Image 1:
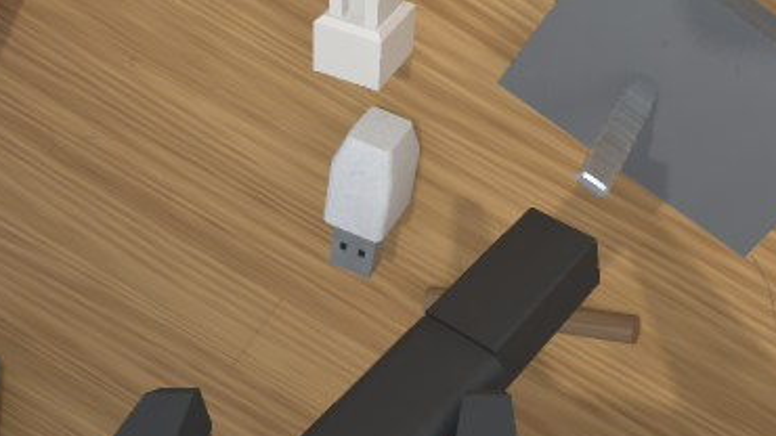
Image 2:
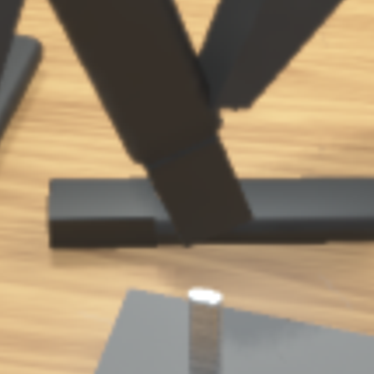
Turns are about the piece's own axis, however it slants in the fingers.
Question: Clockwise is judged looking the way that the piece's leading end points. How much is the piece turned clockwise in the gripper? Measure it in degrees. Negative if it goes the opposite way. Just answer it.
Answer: -3
